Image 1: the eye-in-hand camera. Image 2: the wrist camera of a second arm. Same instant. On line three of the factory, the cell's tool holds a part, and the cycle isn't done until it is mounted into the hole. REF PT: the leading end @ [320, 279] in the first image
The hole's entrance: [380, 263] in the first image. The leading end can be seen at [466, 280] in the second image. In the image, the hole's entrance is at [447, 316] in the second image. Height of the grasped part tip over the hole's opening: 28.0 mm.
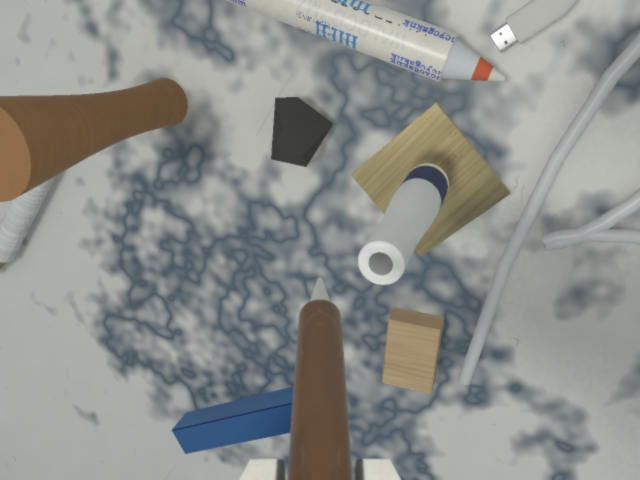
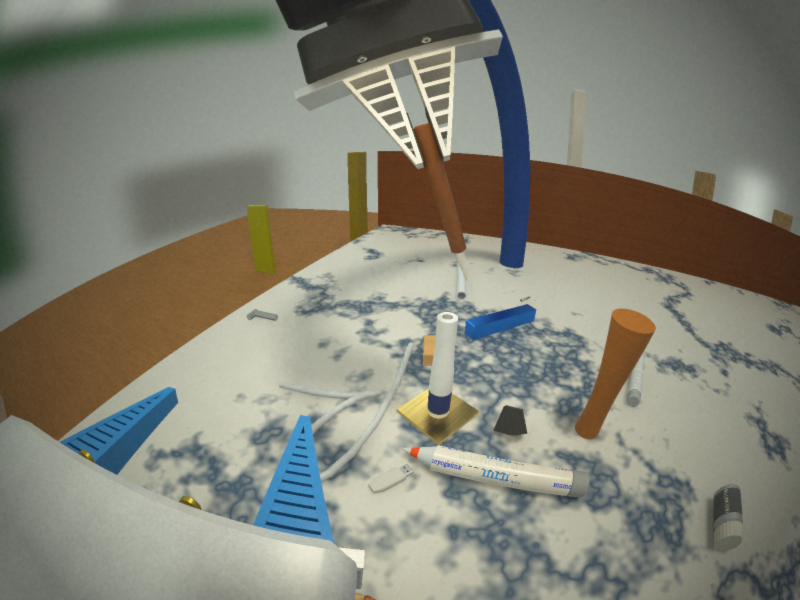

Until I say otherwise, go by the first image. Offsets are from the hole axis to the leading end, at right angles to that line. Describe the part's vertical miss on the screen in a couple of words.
Too far up

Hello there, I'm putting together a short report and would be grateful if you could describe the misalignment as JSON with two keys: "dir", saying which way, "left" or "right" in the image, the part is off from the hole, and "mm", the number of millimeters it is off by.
{"dir": "left", "mm": 9}

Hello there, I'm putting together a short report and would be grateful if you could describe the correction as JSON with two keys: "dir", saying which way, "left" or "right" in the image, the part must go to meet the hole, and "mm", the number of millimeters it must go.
{"dir": "right", "mm": 9}

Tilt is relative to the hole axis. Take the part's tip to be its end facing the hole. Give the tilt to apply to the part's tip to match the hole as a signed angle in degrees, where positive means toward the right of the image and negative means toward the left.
+18°

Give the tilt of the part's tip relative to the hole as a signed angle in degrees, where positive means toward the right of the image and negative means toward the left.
-18°
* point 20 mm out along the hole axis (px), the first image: [362, 294]
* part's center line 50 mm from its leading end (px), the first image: [320, 404]
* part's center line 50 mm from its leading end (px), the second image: [444, 197]
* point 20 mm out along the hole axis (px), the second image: [450, 288]
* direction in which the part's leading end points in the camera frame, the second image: [0.31, 0.84, 0.44]
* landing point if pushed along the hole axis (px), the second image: [462, 322]
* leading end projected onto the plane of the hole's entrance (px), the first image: [351, 239]

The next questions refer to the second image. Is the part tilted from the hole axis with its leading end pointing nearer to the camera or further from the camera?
further

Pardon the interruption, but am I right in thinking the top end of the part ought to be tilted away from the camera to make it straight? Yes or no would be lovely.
Yes
